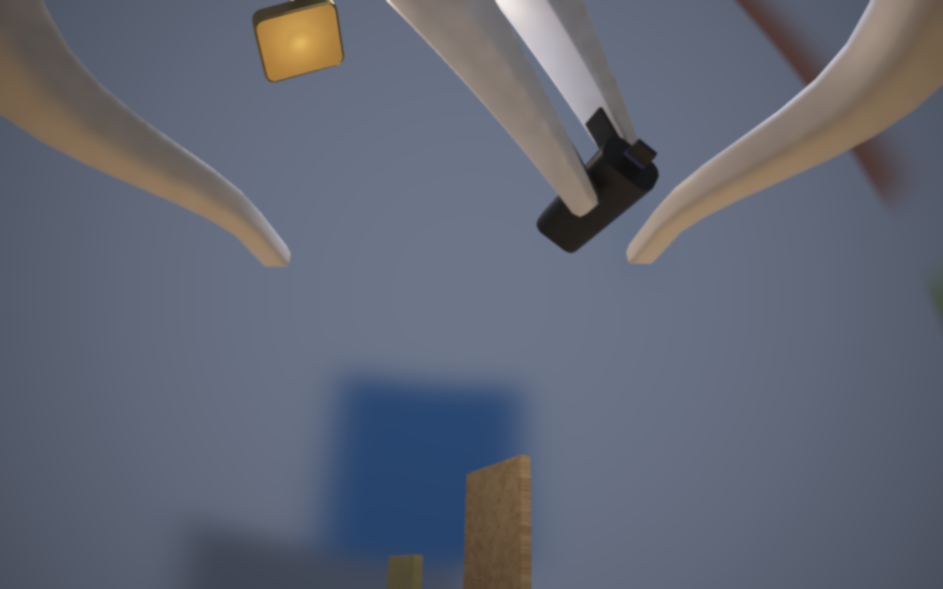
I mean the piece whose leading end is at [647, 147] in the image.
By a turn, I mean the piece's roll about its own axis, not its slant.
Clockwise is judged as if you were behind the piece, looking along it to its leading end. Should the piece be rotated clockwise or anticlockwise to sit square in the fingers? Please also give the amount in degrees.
anticlockwise, 30°
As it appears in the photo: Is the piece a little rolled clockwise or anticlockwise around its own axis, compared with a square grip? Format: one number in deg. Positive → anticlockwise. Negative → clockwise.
30
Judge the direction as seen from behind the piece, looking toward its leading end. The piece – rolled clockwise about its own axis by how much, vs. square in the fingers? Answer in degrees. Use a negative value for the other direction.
30
